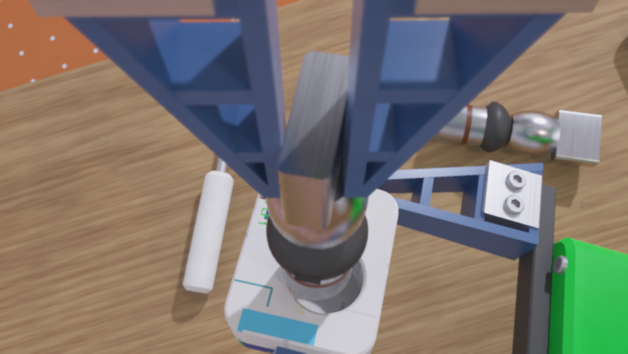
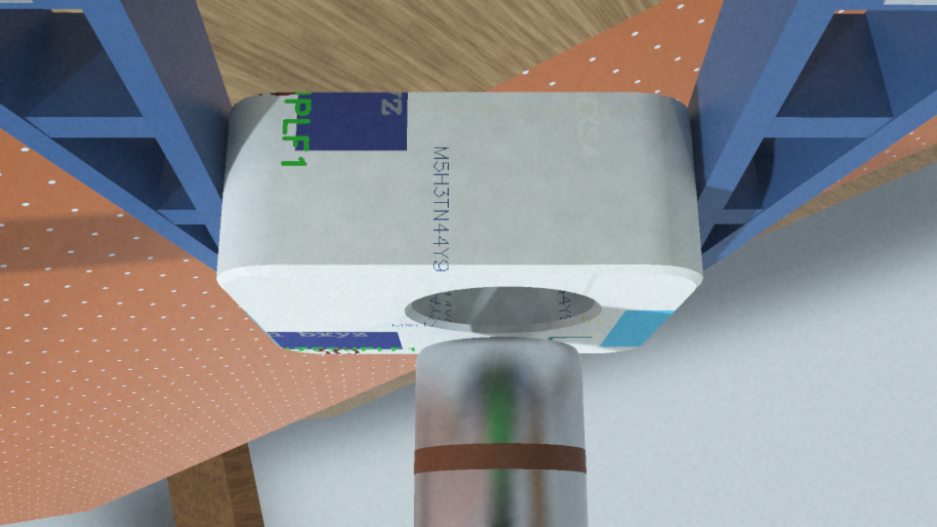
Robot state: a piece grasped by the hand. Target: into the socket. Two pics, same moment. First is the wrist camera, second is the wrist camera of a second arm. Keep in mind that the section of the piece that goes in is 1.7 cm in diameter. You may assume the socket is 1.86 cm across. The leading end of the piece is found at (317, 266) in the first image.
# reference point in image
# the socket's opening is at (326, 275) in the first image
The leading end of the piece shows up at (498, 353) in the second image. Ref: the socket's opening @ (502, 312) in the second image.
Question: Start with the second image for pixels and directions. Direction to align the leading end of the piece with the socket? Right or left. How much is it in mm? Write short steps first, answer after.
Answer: Tip at (498, 353), socket at (502, 312)
Gap along the axis ≈ 3.7 mm
Pushed straight in, it lands at (497, 317)
Its miss has a component of 5.0 px left
Scale that way ≈ 9.75 px/mm
Offset = 5.0 / 9.75 = 0.5 mm
Final answer: 0.5 mm right

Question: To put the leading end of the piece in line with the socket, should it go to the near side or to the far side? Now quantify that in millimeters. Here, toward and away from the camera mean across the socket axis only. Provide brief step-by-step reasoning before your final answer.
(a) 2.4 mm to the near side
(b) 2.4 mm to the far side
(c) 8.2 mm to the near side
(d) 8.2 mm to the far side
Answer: The second image: tip at (498, 353), socket at (502, 312)
The first image: tip at (317, 266), socket at (326, 275)
Let g be the gap along the axis, d the offset away from the second image's camera, and s the offset to the right in the second image
s ≈ -0.5 mm
In the second image it looks 4.2 mm out along the axis: 0.97 g + 0.24 d = 4.2
In the first image it looks -2.3 mm across the axis (right is positive): -0.99 d - 0.13 s = -2.3
Solving: g = 3.7 mm, d = 2.4 mm
Final answer: a
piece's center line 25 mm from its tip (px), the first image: (317, 225)
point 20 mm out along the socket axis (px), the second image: (505, 517)
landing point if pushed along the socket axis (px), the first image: (317, 272)

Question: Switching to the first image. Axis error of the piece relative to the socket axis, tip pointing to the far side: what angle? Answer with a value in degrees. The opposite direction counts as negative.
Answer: 0
